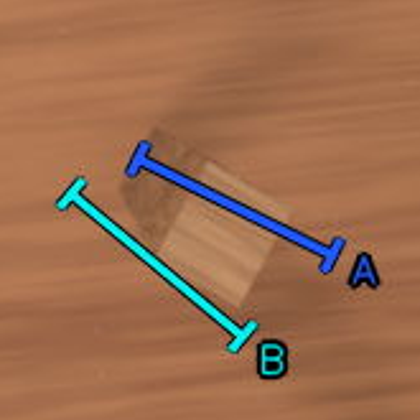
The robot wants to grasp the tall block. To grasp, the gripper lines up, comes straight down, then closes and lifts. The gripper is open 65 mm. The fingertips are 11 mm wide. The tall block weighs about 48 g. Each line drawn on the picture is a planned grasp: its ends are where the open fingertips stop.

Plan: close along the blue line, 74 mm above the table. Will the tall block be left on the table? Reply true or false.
false
